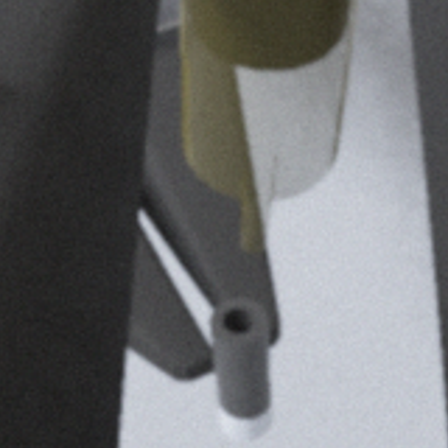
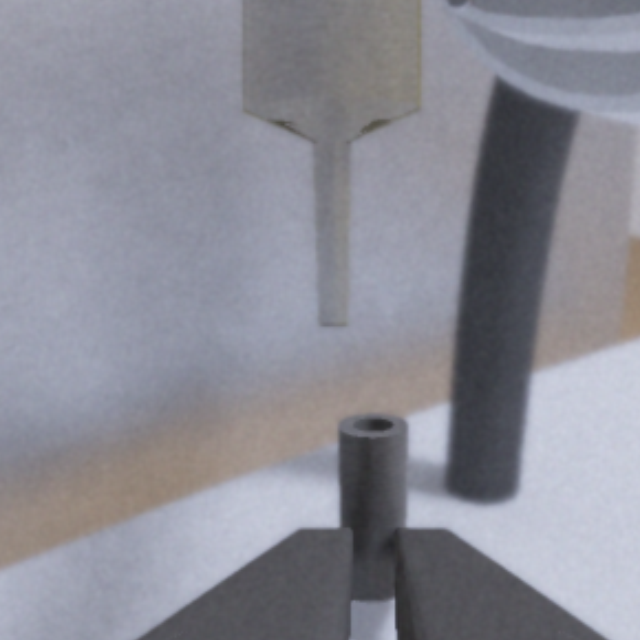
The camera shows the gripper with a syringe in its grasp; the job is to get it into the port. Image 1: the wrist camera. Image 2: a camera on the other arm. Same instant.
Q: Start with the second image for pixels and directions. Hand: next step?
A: Swing the syringe's rear end 8° nearer to the camera, pivoting on its leading end. Shift the syringe 0.0037 m to the right and 0.0020 m further from the camera. Then guide it straight in.
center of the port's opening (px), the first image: (238, 320)
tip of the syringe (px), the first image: (254, 243)
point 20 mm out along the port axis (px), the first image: (230, 213)
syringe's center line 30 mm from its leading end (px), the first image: (265, 74)
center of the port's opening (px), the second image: (373, 424)
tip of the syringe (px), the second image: (333, 325)
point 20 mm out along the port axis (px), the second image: (373, 220)
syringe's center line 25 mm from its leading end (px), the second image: (331, 57)
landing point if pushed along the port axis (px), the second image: (335, 432)
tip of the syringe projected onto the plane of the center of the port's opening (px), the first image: (257, 297)
